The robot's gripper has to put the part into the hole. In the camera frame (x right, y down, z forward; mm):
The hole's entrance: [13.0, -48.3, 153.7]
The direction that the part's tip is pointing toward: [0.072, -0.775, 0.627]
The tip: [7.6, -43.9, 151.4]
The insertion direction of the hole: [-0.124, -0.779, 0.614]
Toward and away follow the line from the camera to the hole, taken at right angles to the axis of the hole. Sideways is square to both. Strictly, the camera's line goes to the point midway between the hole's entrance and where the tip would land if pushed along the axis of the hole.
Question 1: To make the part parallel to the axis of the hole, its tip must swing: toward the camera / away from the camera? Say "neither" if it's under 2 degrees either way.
toward
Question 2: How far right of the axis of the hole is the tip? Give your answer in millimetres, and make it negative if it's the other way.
-5.9
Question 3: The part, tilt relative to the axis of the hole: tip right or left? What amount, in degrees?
right, 11 degrees
